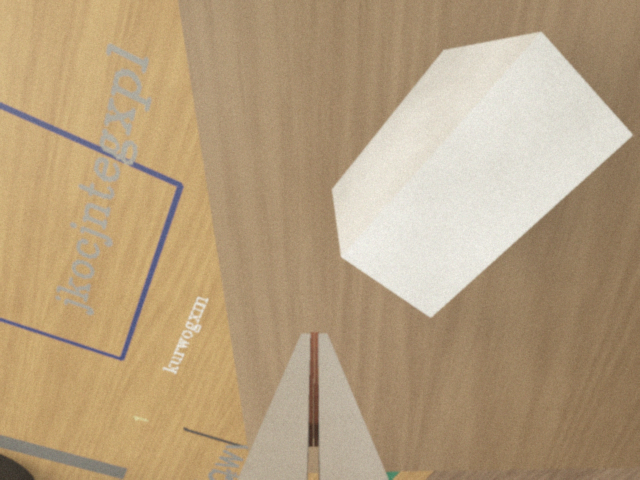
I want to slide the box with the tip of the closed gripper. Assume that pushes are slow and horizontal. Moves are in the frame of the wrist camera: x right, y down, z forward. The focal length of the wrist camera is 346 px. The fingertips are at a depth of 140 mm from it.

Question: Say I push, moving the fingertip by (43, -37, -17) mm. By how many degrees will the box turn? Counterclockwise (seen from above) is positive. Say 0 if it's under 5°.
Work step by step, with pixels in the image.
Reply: The push goes from (314, 342) to (434, 251).
In the image, it goes mostly right.
The center of mass is at (437, 170). Projected to the push's height, it's at (466, 192).
The push's line passes below the center of mass.
Pushing right, below the center of mass, turns it counterclockwise.
Answer: 10

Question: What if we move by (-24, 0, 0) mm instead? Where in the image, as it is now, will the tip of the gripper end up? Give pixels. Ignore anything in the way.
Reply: (254, 342)

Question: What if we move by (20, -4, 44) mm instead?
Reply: (353, 310)

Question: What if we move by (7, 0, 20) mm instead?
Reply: (330, 329)

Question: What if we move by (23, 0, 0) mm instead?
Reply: (370, 342)

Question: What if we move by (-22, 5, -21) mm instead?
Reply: (250, 373)

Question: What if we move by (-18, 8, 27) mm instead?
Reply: (278, 342)

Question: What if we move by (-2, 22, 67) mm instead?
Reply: (313, 346)
